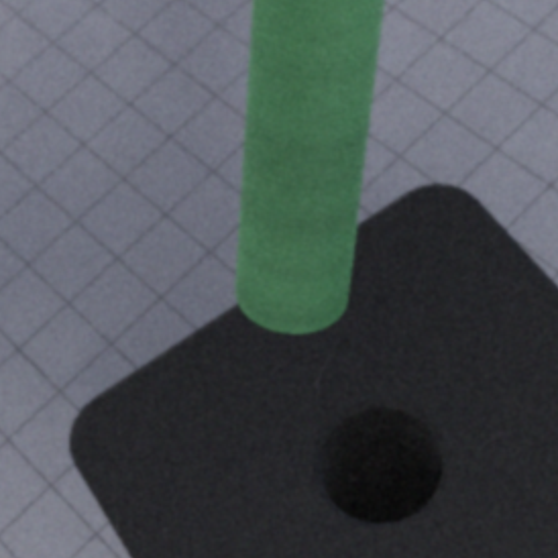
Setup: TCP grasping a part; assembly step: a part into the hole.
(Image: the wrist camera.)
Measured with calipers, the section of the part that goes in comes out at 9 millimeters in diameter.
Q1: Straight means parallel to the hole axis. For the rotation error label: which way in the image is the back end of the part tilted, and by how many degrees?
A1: Right, 17°
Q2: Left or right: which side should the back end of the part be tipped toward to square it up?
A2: Left
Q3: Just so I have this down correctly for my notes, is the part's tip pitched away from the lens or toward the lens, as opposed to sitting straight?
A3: Toward
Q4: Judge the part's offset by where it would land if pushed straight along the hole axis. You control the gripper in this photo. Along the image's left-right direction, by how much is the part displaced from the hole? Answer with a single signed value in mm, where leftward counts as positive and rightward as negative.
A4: +2.7 mm
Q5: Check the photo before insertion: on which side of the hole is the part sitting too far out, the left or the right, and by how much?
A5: The left, 2.7 mm
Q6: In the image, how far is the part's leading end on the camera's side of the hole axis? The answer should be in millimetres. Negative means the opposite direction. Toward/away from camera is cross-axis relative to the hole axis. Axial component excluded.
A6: -2.9
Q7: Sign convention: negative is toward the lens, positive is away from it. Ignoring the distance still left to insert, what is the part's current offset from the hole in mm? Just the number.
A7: 2.9
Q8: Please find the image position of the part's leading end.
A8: (291, 292)
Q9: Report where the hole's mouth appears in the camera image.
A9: (379, 461)
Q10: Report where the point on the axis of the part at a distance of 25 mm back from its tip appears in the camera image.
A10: (314, 39)
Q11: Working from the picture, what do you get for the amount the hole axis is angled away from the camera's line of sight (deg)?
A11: 23 degrees
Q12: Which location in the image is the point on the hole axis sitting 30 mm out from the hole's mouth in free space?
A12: (334, 314)
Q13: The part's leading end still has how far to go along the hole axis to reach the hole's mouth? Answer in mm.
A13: 30.2 mm
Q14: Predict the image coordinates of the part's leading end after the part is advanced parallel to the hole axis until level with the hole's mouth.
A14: (343, 443)
